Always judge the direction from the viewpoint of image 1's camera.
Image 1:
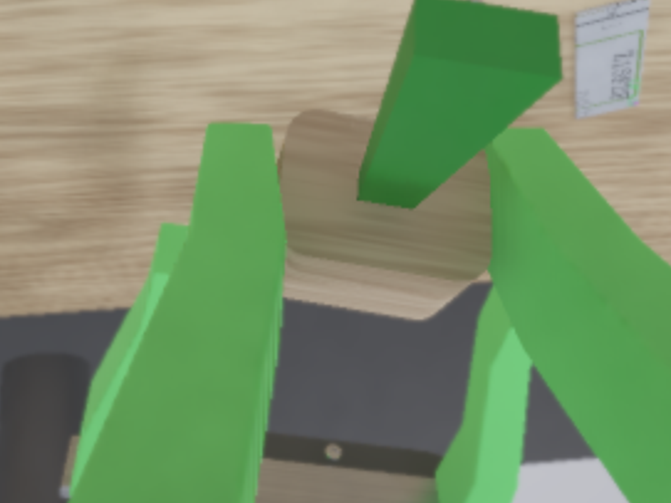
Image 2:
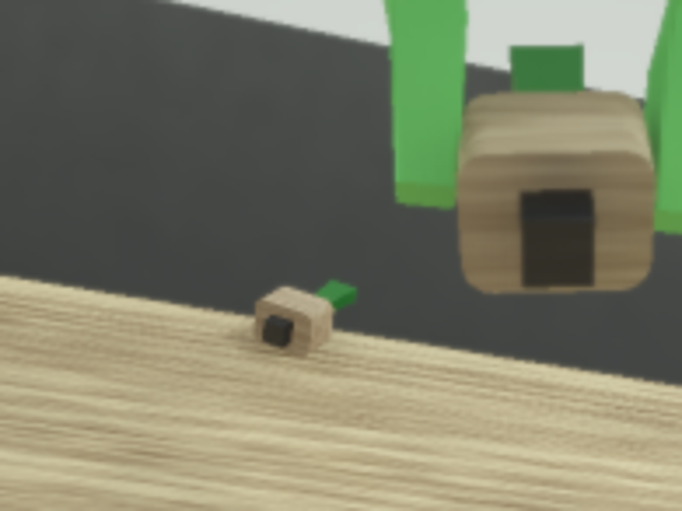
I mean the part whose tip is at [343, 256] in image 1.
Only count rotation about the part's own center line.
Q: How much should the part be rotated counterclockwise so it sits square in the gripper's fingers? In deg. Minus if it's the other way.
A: 8

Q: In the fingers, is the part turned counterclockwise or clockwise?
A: clockwise

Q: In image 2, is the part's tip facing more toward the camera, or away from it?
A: toward
